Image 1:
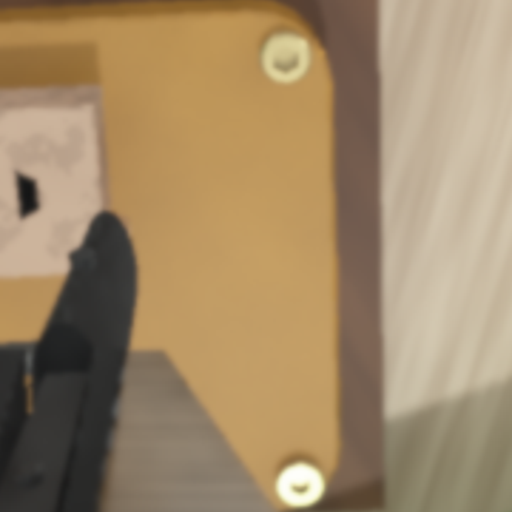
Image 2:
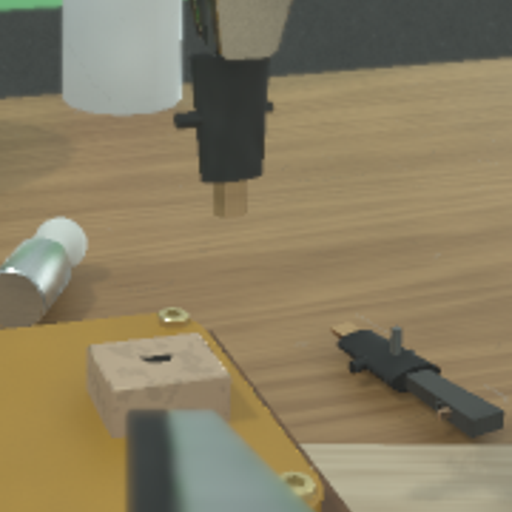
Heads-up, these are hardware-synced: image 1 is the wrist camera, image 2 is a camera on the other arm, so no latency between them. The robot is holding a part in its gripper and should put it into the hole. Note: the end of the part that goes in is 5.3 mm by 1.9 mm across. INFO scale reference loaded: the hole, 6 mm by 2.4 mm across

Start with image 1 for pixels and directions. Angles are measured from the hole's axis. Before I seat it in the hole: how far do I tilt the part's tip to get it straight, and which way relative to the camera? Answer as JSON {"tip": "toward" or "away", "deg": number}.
{"tip": "away", "deg": 2}
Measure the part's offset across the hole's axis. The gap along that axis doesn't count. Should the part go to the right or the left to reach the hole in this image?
The left
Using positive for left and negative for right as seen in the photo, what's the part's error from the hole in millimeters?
-9.6 mm
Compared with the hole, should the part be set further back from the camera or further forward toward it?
Further back
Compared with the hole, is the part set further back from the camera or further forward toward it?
Further forward
